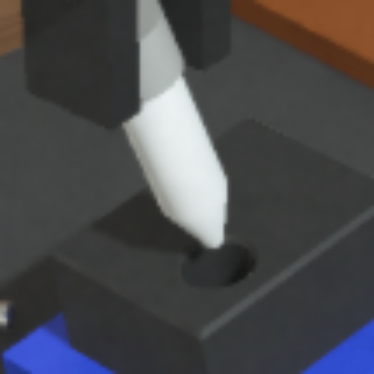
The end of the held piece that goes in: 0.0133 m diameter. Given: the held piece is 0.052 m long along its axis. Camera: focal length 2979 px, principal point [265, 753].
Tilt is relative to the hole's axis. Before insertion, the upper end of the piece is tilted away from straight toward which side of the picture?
Left
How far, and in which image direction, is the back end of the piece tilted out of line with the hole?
11° to the left
